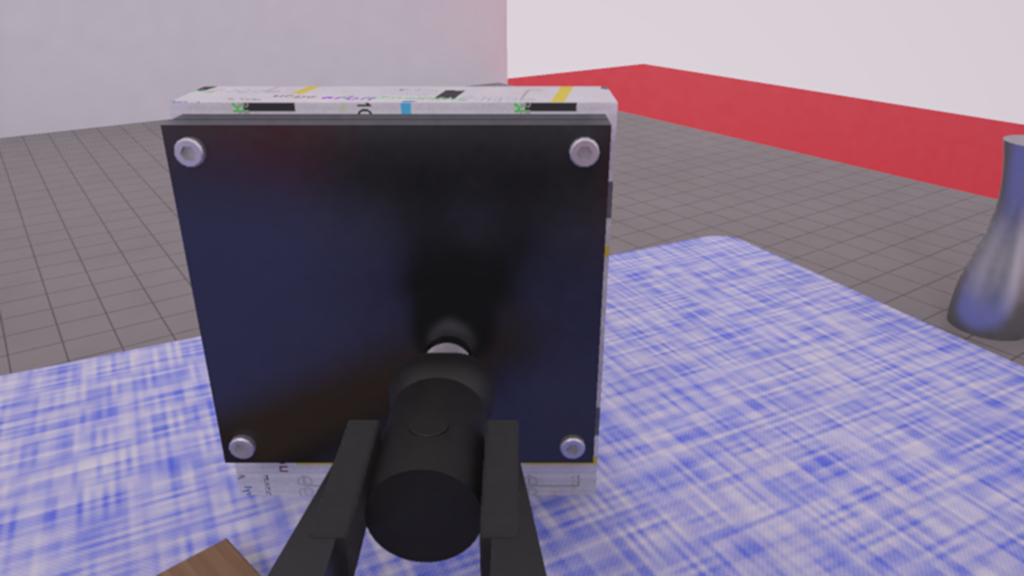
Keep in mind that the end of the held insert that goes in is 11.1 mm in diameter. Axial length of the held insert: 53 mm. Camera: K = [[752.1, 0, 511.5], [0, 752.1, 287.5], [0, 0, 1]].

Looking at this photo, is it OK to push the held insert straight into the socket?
Yes. It's lined up and straight, so push it straight in.
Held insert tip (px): (447, 361)
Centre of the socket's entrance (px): (448, 357)
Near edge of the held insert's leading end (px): (450, 343)
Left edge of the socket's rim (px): (424, 353)
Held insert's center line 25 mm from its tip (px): (438, 422)
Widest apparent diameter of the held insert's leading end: 42 px
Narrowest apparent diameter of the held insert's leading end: 36 px
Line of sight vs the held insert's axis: 30 degrees
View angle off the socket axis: 30 degrees
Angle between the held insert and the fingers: 0 degrees
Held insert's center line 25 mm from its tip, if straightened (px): (438, 422)
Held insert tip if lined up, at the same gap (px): (447, 361)
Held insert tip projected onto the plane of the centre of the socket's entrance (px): (448, 357)
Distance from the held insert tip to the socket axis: 0.0 mm
